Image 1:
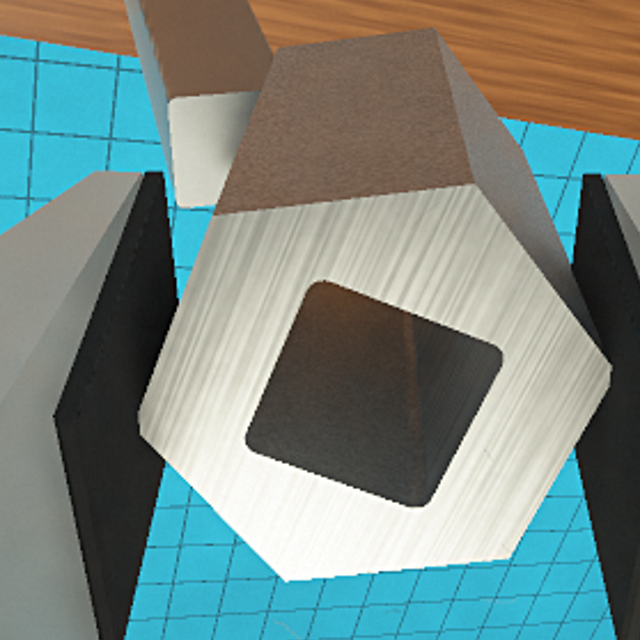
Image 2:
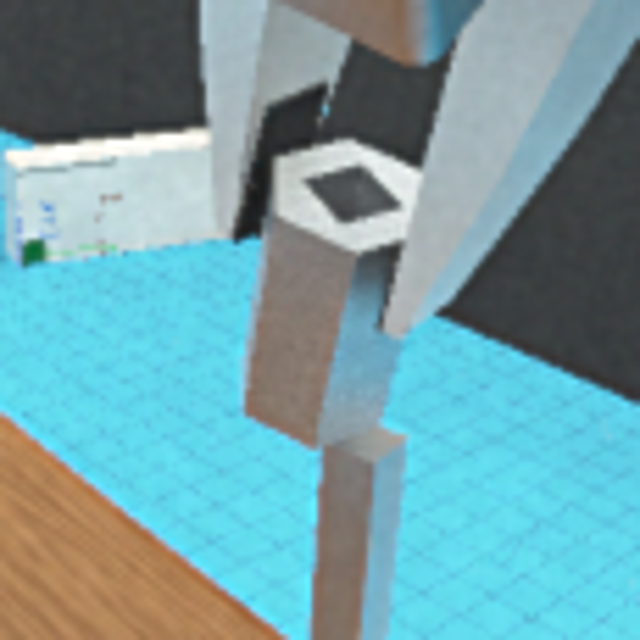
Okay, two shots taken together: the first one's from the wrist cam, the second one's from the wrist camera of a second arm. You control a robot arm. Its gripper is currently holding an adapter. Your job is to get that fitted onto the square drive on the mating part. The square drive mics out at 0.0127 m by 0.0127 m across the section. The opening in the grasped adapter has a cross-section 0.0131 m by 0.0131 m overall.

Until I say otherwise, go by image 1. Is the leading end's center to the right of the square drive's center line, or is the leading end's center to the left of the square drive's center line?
Right
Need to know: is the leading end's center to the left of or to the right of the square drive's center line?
Right
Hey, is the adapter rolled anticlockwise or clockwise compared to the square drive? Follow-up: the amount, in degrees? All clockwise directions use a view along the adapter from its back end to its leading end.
Clockwise, 22 degrees
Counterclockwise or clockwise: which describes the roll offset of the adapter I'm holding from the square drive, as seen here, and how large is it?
Clockwise, 22°.
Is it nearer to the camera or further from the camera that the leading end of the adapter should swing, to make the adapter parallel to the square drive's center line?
Nearer
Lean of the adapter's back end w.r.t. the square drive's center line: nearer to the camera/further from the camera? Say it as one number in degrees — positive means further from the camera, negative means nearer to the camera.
-18
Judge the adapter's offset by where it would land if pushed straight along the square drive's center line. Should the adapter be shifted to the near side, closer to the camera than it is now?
Yes
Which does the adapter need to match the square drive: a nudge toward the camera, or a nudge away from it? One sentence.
It needs a nudge toward the camera.
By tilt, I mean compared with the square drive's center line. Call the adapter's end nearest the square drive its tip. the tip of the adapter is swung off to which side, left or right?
right
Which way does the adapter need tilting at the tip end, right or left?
Left
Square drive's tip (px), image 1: (233, 149)
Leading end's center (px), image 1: (373, 168)
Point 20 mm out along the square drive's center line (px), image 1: (271, 255)
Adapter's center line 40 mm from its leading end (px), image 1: (372, 334)
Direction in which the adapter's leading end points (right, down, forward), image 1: [0.00, -0.44, 0.90]
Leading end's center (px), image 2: (310, 391)
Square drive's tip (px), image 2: (364, 439)
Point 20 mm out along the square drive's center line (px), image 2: (372, 345)
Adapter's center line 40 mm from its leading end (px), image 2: (343, 236)
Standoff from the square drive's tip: 5.5 mm
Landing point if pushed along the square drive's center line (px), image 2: (309, 416)
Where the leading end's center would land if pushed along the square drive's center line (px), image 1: (359, 142)
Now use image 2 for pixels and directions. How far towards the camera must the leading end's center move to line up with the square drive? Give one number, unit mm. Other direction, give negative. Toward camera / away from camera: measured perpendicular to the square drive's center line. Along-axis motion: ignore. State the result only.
7.7
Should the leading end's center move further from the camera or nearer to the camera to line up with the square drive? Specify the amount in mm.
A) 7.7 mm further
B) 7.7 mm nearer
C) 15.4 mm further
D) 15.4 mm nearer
B
